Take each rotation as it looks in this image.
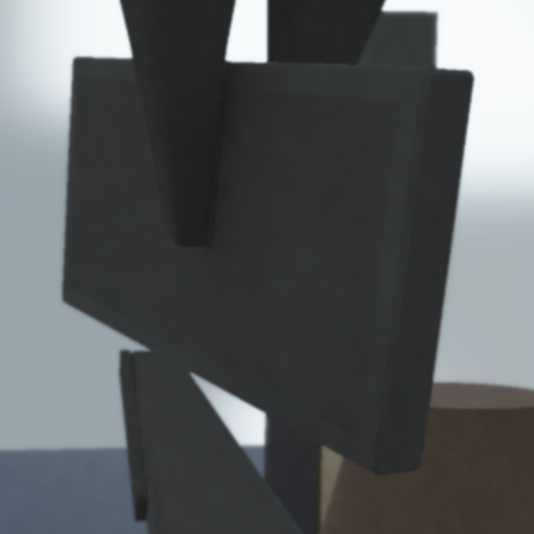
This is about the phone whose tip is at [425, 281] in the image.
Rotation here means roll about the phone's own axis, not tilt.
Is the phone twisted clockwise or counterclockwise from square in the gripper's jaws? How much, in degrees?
0 deg

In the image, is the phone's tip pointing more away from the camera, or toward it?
Toward
